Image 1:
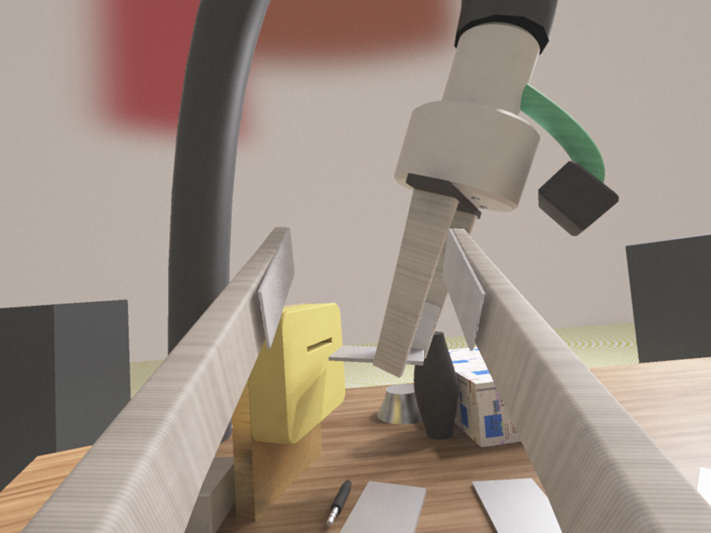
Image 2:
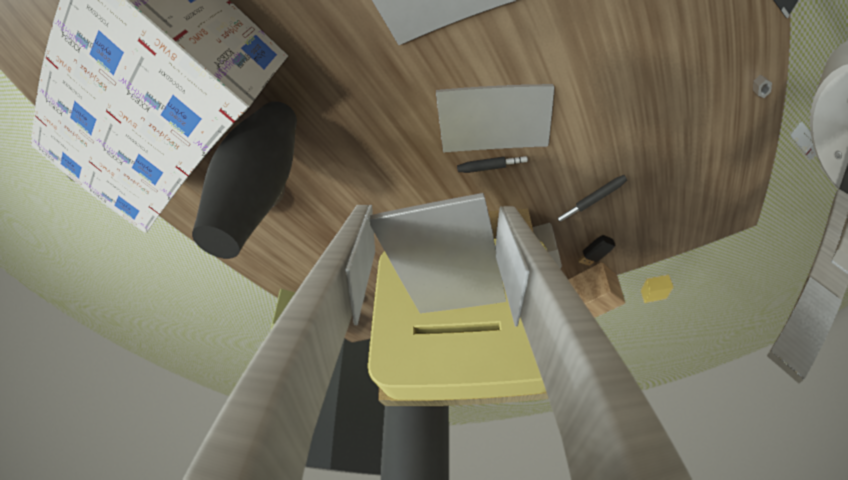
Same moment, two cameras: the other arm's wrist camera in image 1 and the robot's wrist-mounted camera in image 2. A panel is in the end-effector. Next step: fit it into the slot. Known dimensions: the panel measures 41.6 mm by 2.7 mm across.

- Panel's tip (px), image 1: (335, 352)
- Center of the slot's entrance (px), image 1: (320, 344)
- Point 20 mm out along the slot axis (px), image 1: (344, 344)
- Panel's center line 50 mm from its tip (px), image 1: (402, 355)
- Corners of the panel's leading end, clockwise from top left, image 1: (328, 356), (342, 345), (342, 348), (328, 360)
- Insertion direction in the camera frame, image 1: [-0.94, 0.09, 0.34]
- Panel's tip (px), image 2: (462, 305)
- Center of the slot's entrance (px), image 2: (456, 328)
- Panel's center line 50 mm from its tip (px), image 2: (435, 235)
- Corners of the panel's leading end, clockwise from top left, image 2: (420, 308), (505, 297), (506, 302), (420, 313)
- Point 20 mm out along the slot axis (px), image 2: (454, 310)
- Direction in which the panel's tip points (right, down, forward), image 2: [0.28, 0.66, 0.70]
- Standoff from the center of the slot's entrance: 14.0 mm
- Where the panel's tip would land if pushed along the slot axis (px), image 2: (463, 318)
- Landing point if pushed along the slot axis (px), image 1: (318, 352)
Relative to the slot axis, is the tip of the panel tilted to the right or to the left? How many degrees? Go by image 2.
Right, 9°
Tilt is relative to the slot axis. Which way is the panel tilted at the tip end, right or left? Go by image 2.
Right
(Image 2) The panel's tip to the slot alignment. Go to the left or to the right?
Left
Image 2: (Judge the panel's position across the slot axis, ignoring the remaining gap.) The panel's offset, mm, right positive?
3.8 mm
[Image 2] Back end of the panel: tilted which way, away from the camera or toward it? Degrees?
Away from the camera, 5°
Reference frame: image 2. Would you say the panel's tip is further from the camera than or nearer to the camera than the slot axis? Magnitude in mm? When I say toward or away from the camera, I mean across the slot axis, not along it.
Further, 4.9 mm
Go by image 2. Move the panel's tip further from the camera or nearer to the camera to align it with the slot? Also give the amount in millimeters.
Nearer, 4.9 mm
